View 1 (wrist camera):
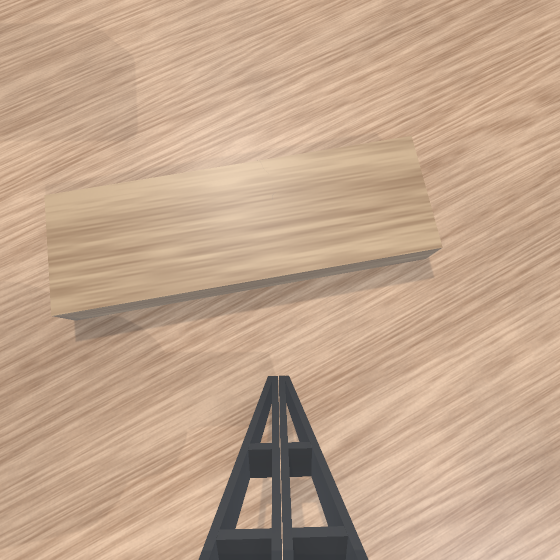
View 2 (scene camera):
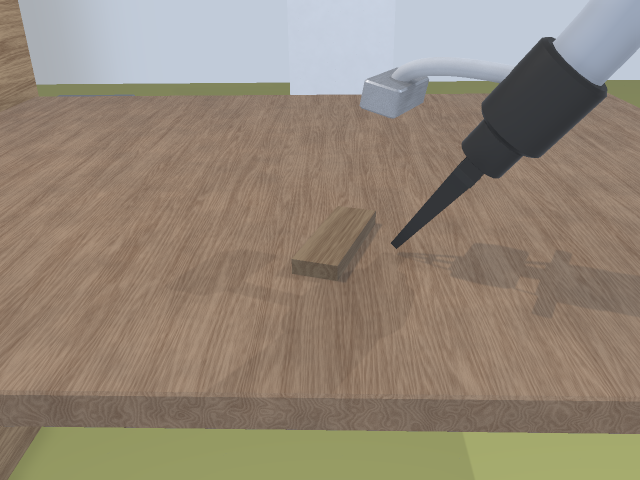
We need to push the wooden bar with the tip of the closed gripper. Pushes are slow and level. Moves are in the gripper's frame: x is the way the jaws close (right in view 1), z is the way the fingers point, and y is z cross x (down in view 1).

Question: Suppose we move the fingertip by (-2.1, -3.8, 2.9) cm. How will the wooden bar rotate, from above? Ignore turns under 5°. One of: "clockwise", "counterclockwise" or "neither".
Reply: clockwise

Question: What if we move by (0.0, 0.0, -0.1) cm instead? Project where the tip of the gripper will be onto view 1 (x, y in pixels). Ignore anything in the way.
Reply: (278, 388)

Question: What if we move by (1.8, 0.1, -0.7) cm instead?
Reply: (338, 401)

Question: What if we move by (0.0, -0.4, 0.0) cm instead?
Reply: (278, 375)
